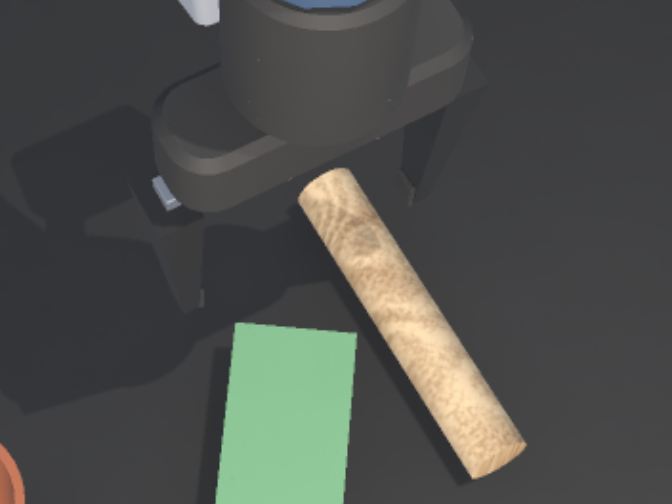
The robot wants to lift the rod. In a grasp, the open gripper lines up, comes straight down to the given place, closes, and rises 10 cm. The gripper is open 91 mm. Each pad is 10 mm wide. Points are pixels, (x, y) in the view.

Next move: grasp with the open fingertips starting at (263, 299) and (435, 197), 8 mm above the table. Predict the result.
It's held firmly, and lifts cleanly.
